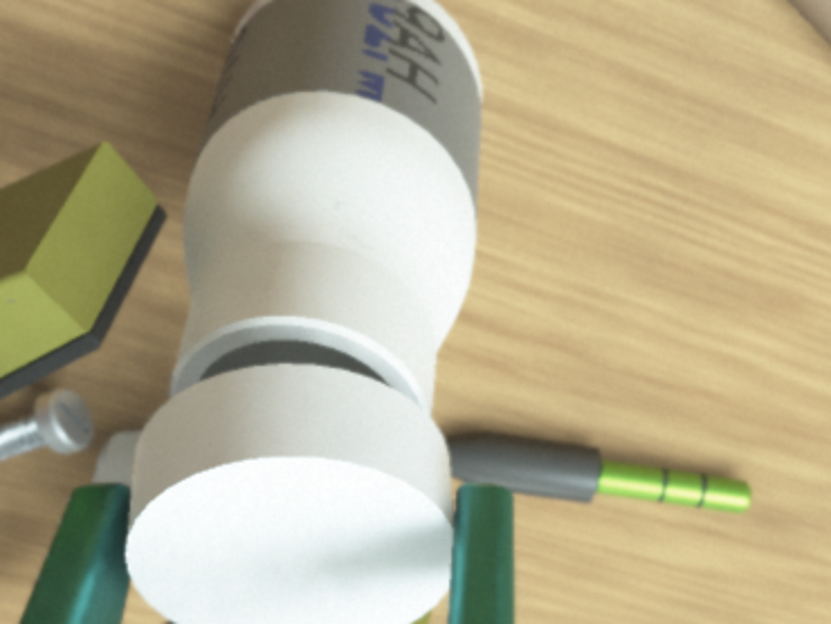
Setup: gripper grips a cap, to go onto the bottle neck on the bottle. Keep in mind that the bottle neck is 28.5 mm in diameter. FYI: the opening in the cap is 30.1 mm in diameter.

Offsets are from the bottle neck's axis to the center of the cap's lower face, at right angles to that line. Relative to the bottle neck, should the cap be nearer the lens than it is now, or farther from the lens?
Nearer
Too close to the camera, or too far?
Too far.
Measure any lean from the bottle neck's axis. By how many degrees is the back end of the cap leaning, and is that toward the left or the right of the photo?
8°, toward the right.
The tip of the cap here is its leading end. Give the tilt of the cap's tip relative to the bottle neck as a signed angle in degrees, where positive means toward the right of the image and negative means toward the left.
-8°
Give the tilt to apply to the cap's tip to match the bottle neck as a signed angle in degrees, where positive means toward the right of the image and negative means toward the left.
+8°
